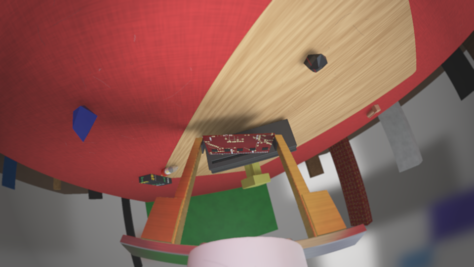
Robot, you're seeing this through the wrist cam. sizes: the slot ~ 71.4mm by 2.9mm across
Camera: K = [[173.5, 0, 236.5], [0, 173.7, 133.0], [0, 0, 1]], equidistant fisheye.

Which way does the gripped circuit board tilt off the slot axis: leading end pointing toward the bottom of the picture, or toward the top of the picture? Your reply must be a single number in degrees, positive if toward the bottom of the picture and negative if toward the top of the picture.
+9

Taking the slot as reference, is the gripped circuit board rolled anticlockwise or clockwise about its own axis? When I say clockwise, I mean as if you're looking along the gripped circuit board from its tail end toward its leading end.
clockwise

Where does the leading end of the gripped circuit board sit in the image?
(239, 153)

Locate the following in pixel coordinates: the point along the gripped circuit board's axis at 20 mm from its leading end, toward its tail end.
(238, 146)

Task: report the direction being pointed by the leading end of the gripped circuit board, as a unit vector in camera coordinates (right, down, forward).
[0.01, 0.49, 0.87]

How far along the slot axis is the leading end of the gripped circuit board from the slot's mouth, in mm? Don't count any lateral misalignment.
Can't tell exactly at this size: probably 0 to 16 mm. A closer look would settle it.

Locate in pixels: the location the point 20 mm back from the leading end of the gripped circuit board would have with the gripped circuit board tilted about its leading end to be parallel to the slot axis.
(236, 148)
